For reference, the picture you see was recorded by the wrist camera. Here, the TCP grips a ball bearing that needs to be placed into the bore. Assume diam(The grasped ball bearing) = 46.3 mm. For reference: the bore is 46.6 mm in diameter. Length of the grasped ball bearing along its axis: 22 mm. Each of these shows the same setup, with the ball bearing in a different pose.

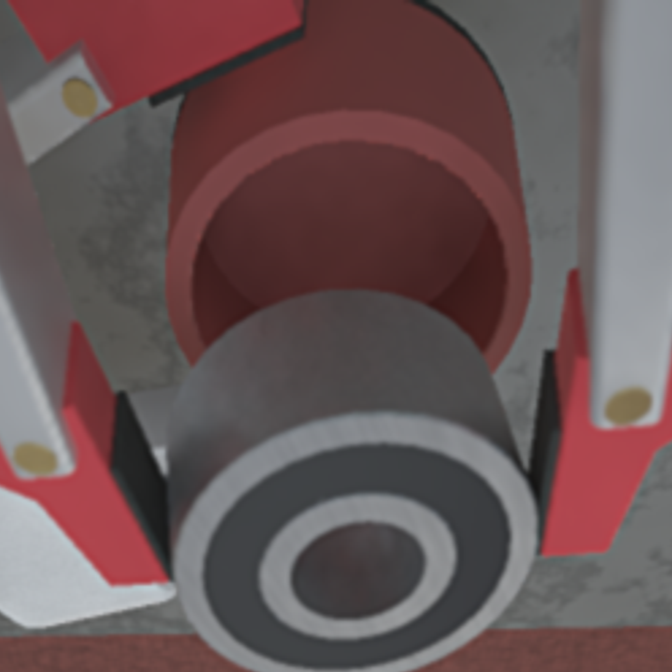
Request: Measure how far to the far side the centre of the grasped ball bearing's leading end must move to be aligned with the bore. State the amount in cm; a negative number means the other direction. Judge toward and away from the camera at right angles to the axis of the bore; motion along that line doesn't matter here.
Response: -0.01
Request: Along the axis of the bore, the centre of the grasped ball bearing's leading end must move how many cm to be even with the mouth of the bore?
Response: 2.72 cm

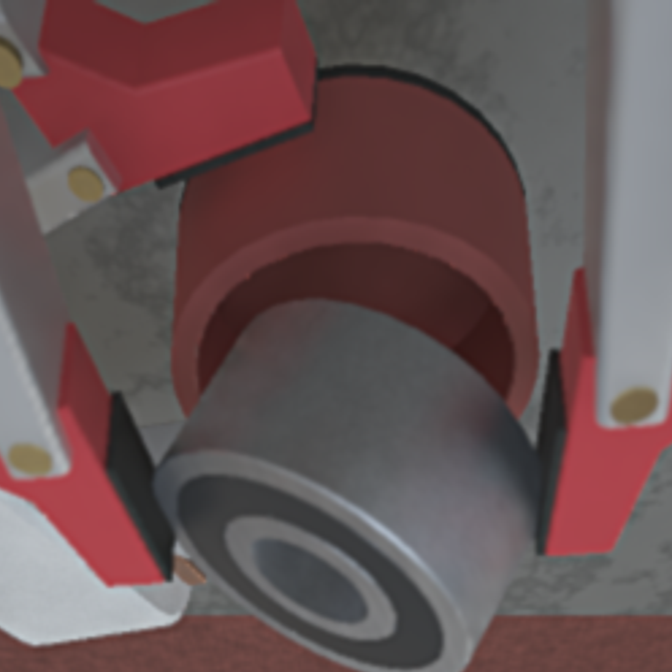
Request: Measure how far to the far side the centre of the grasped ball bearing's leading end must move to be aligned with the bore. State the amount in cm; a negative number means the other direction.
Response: +0.74
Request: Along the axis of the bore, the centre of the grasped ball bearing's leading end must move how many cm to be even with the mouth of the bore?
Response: 1.75 cm

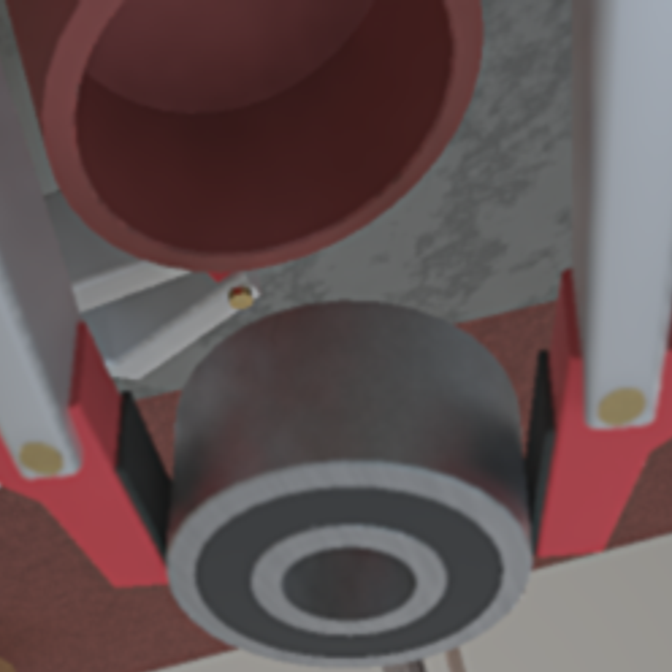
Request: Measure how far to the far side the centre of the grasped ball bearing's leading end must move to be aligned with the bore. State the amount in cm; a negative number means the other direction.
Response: -1.22
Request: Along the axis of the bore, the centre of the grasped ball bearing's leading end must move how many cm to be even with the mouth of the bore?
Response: 3.57 cm

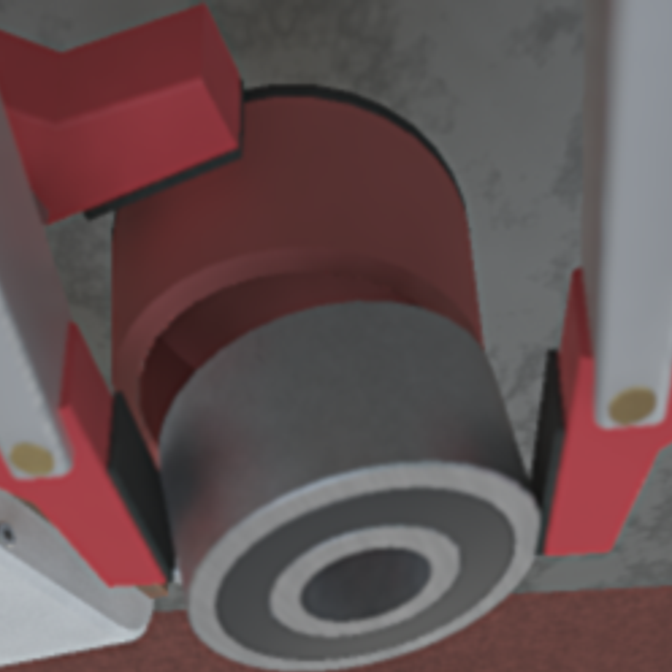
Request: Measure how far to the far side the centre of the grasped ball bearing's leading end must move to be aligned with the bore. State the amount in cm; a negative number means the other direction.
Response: +0.64
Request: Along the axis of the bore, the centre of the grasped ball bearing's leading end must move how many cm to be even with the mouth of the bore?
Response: 1.15 cm

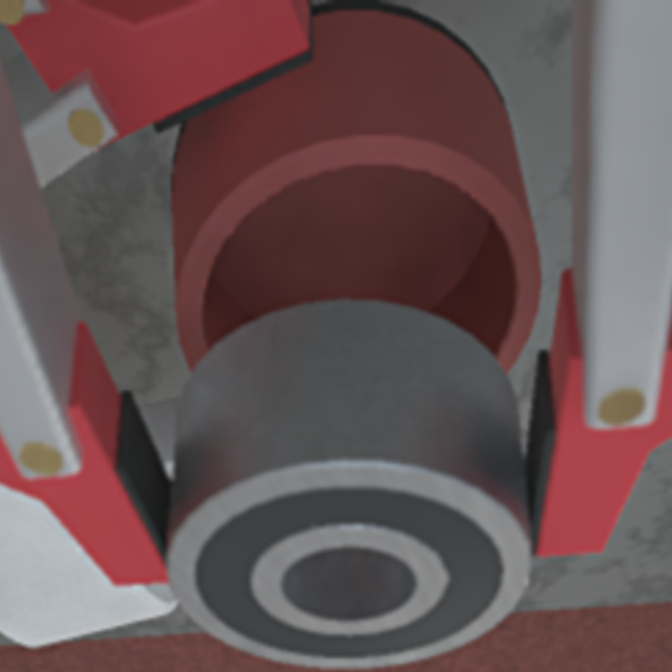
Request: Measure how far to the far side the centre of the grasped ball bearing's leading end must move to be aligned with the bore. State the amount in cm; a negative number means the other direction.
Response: +0.40
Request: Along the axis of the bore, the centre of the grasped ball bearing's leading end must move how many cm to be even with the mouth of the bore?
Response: 2.49 cm

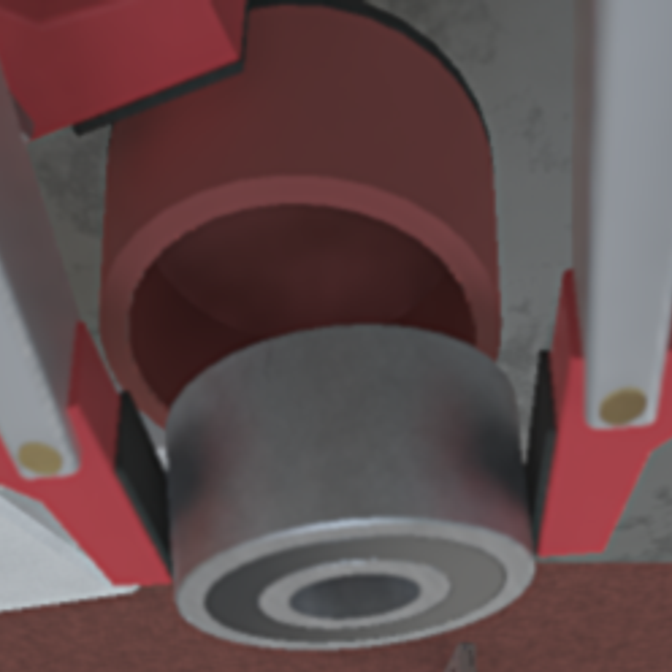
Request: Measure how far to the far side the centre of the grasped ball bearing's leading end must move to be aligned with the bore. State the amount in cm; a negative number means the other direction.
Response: +0.07
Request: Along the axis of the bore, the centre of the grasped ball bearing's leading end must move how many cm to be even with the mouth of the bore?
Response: 1.31 cm

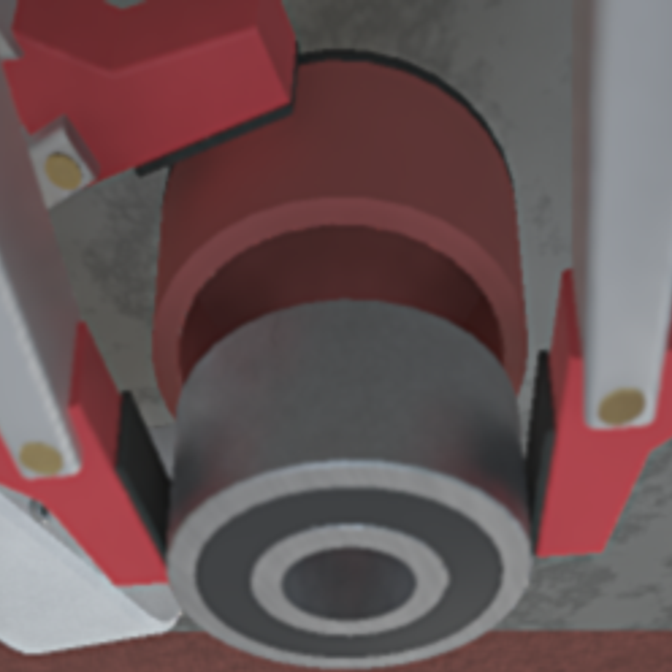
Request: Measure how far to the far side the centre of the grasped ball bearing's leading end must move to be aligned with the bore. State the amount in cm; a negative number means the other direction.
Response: +0.38
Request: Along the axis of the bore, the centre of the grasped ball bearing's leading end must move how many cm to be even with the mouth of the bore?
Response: 1.54 cm

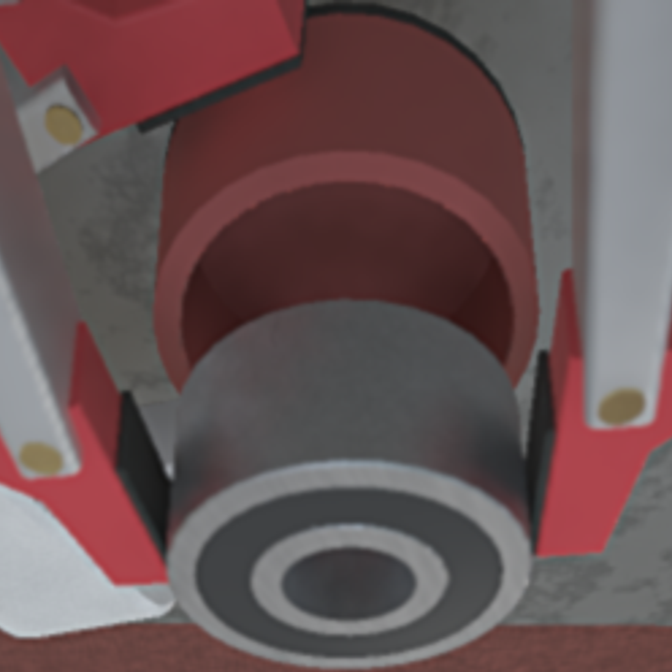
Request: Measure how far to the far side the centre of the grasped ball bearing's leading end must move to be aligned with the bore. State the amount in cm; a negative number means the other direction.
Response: 0.00
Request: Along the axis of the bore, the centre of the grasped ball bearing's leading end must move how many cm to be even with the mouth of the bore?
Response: 1.73 cm
